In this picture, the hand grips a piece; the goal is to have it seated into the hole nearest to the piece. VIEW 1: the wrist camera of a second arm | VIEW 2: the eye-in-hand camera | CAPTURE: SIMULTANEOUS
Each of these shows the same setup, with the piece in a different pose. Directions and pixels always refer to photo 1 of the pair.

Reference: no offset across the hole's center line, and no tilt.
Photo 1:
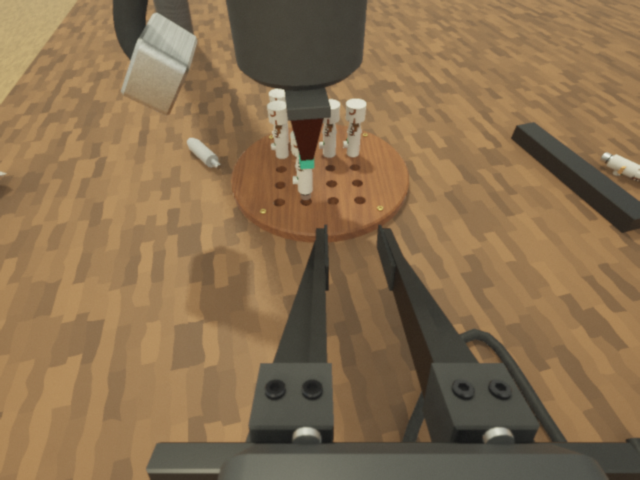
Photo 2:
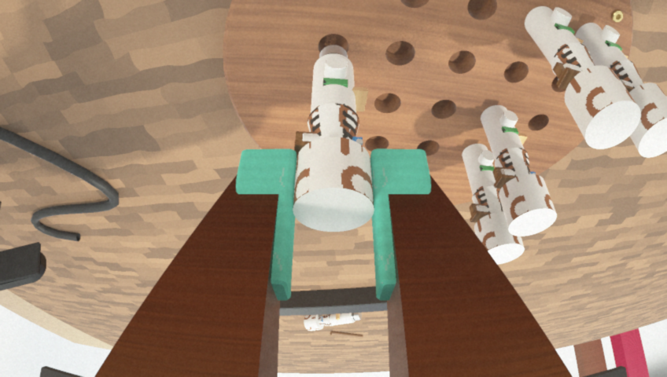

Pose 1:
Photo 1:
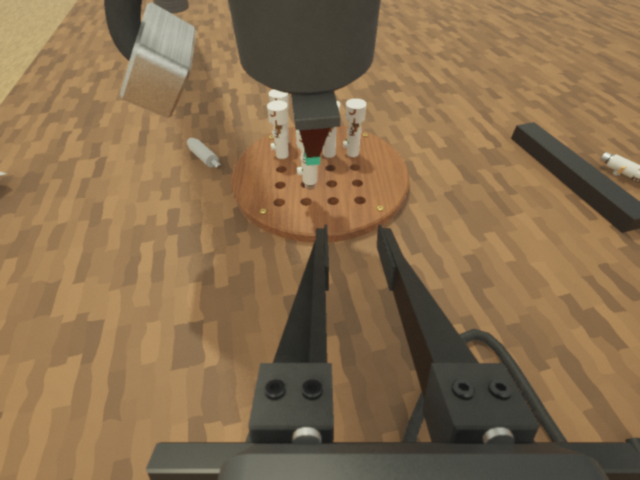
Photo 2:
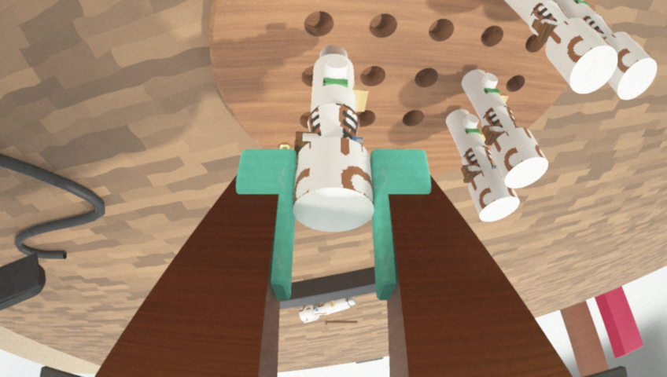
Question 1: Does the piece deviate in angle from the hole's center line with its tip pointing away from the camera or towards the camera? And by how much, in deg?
Away, 8°
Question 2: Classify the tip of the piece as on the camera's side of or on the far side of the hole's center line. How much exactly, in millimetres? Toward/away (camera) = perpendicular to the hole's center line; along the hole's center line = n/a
Far side, 2.9 mm
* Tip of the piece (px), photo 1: (310, 186)

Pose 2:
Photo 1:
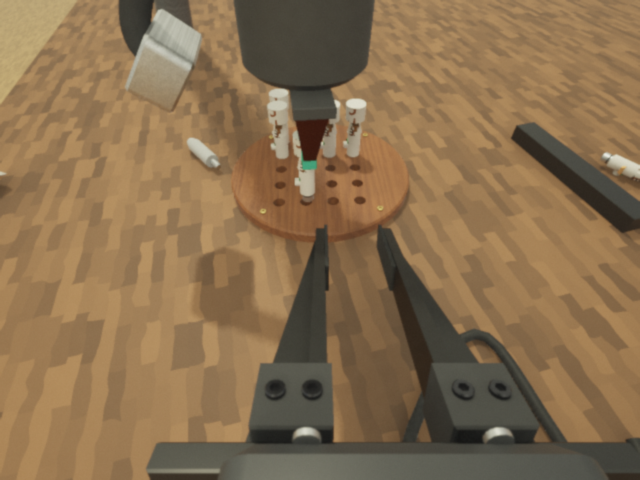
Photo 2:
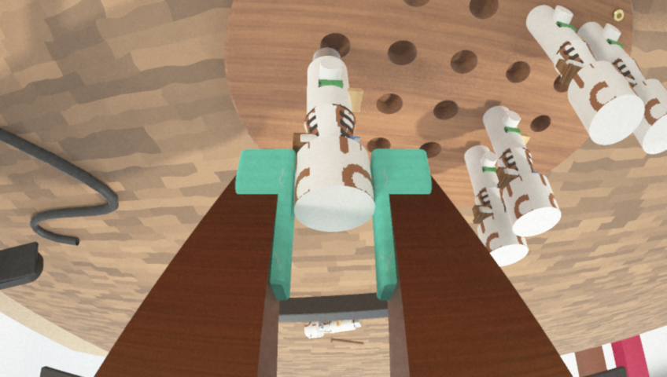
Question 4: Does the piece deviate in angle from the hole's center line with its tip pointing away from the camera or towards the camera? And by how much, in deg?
Towards, 2°
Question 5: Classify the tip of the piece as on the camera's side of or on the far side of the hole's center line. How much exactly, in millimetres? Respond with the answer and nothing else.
Camera's side, 2.4 mm
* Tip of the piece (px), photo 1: (307, 198)

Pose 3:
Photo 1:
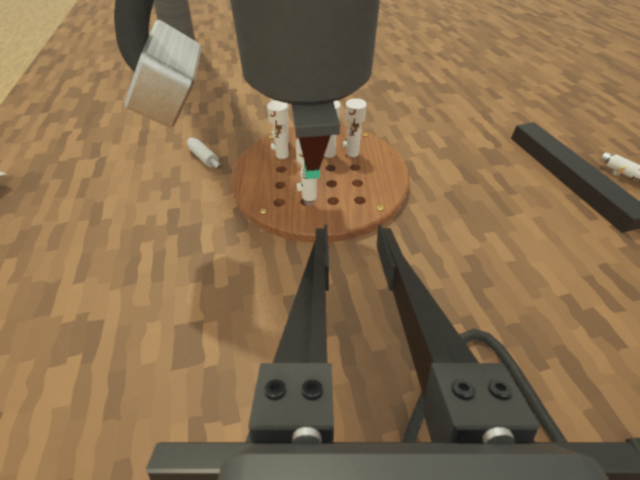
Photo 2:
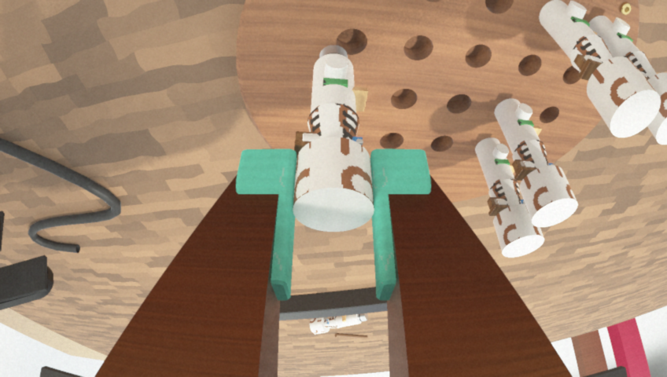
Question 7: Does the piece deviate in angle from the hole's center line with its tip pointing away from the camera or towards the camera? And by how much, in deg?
Away, 3°
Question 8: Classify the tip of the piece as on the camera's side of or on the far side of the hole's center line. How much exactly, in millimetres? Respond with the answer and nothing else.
Camera's side, 5.2 mm
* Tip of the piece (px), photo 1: (309, 202)
